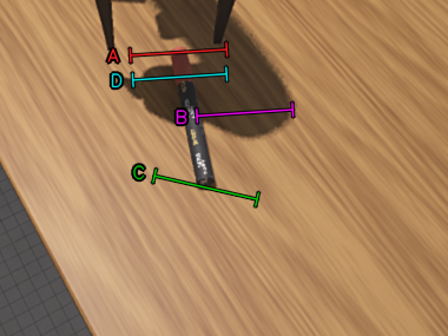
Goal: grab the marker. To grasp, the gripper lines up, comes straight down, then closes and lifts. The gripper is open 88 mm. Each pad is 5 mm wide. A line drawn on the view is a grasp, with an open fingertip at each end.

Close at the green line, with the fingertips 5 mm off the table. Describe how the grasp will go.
A finger catches its edge, and pushes it aside.
